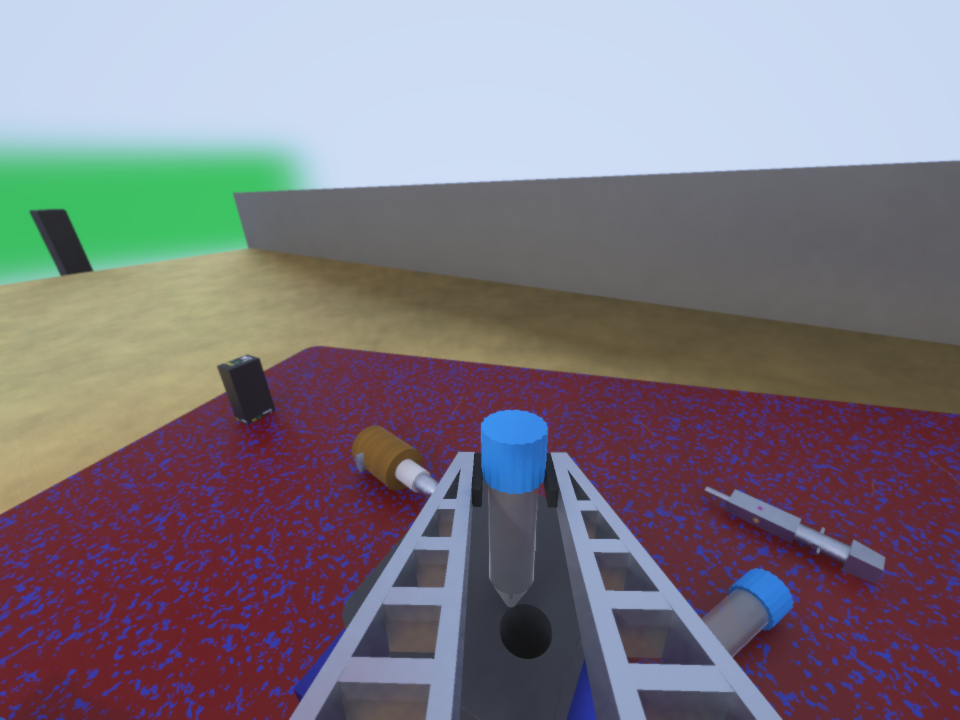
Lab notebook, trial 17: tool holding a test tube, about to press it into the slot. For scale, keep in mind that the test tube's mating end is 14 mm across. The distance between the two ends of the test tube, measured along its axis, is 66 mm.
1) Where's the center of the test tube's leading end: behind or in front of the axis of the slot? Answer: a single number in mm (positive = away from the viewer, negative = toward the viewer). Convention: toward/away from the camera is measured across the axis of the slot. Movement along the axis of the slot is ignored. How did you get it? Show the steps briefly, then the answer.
Tip at [510, 602], slot at [525, 629]
Gap along the axis ≈ 1.1 mm
Pushed straight in, it lands at [510, 604]
Its miss has a component of 24.6 px away from the viewer
Scale that way ≈ 3.2 px/mm
Offset = 24.6 / 3.2 = 7.7 mm
=> 7.7
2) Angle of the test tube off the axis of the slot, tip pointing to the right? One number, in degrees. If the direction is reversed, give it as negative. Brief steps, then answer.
Tip at [510, 602]
50 mm back along its center line: [513, 475]
If it were straight, that would be at [508, 482]
The difference has a component of 4.3 px to the right
At about 3.66 px/mm, that's 4.3 / 3.66 = 1.2 mm
Its top leans asin(1.2 / 50) = 1° that way, so its tip points to the left
=> -1
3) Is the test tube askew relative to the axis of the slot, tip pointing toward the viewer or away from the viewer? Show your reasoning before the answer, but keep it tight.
If it were straight, the test tube would be seen about 33° from end-on
It's seen about 37° from end-on
Its top leans 37 - 33 = 4° away from the viewer, so its tip points toward the viewer
=> Toward
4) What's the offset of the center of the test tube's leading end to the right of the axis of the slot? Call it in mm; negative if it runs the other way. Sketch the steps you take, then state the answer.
Tip at [510, 602], slot at [525, 629]
Gap along the axis ≈ 1.1 mm
Pushed straight in, it lands at [510, 604]
Its miss has a component of 14.8 px to the left
Scale that way ≈ 3.18 px/mm
Offset = 14.8 / 3.18 = 4.7 mm
=> -4.7
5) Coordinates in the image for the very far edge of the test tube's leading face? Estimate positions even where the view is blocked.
[510, 597]
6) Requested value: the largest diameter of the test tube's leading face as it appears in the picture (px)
11 px
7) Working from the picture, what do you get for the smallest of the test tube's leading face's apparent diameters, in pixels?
10 px
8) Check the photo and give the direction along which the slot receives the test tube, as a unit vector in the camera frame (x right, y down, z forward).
[0.04, 0.91, 0.42]
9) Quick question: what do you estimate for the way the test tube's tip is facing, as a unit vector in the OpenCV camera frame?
[0.02, 0.93, 0.37]
